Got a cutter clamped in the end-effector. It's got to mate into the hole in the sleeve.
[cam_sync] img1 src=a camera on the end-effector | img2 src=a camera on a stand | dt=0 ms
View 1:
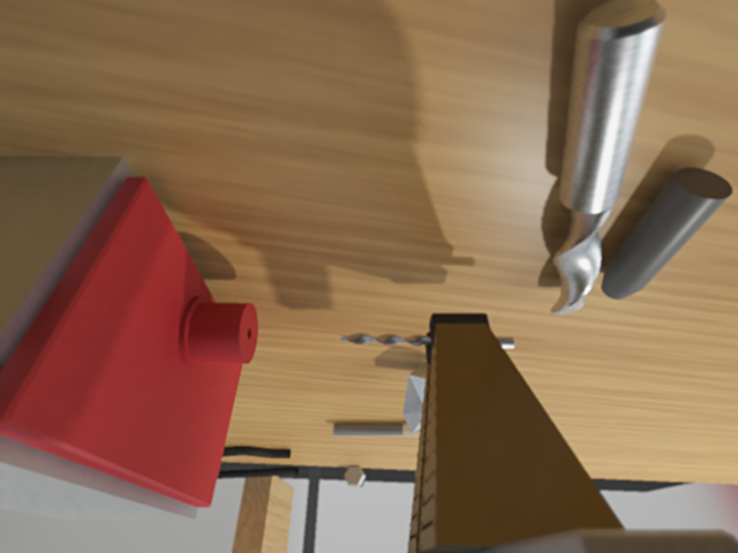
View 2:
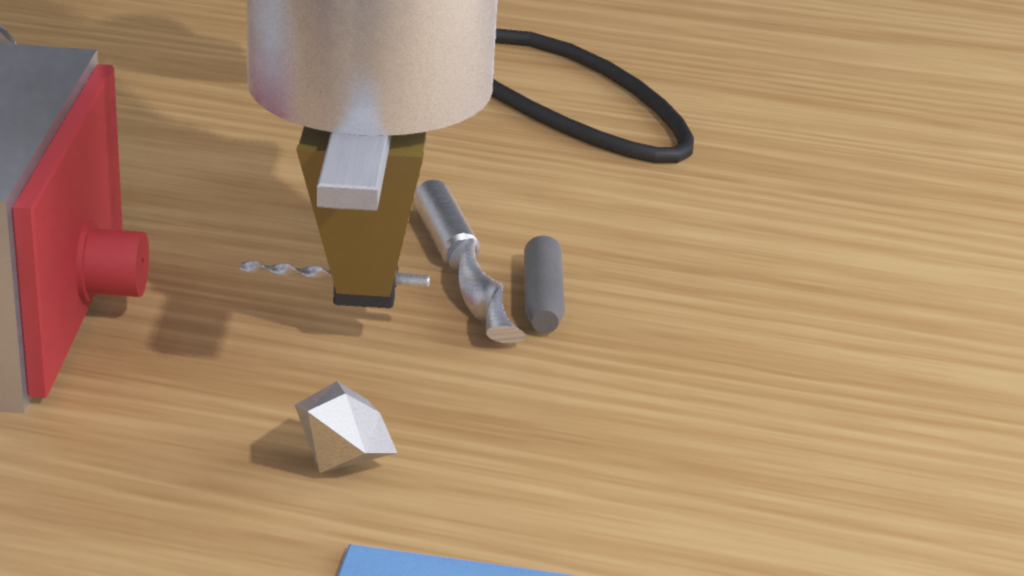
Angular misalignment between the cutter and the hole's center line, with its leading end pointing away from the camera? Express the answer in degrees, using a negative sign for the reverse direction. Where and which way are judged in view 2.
2

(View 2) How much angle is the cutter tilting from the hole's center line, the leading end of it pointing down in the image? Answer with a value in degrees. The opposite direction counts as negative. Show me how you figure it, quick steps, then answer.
Leading end at (241, 266)
30 mm back along its center line: (354, 275)
If it were straight, that would be at (355, 273)
The difference has a component of 1.8 px down in the image
At about 3.8 px/mm, that's 1.8 / 3.8 = 0.5 mm
Its rear end leans asin(0.5 / 30) = 1° that way, so its leading end points up in the image
So: -1

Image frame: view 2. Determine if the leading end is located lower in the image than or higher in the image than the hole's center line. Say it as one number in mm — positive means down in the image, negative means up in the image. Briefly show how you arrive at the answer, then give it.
Leading end at (241, 266), hole at (142, 264)
Gap along the axis ≈ 26.2 mm
Pushed straight in, it lands at (142, 259)
Its miss has a component of 4.9 px up in the image
Scale that way ≈ 3.79 px/mm
Offset = 4.9 / 3.79 = 1.3 mm
So: -1.3
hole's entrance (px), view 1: (249, 333)
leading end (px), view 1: (340, 338)
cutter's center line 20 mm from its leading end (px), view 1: (410, 340)
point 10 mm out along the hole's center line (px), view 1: (284, 333)
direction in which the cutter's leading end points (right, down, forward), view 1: [-1.00, -0.03, -0.03]
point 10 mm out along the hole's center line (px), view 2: (180, 266)
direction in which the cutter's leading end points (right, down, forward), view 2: [-1.00, -0.08, 0.04]
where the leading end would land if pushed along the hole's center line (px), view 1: (248, 337)

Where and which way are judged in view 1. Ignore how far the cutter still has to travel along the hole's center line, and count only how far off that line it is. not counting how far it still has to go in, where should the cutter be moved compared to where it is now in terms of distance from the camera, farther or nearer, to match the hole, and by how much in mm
farther, 0.7 mm

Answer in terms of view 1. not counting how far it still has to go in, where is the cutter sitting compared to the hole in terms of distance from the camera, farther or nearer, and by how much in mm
nearer, 0.7 mm

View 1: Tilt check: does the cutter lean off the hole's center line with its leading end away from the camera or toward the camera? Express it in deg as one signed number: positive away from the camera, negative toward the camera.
-2
